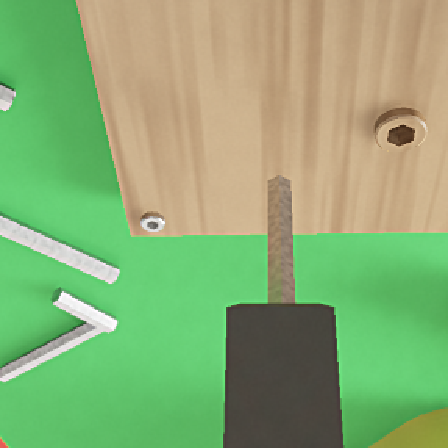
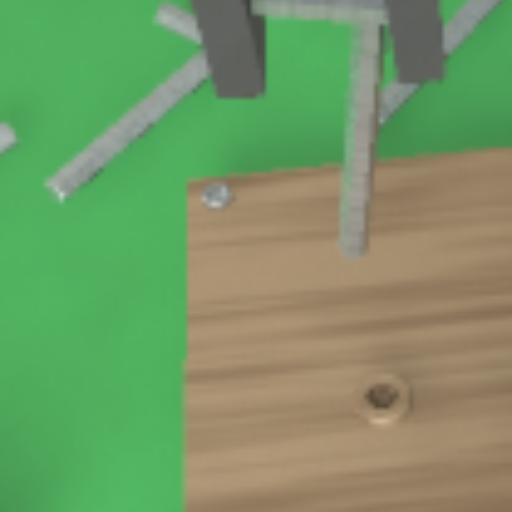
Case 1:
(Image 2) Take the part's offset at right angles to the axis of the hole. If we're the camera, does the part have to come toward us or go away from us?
toward us
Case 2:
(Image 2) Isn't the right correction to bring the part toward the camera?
Yes
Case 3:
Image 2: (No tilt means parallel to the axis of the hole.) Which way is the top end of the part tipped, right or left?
It's tipped right.
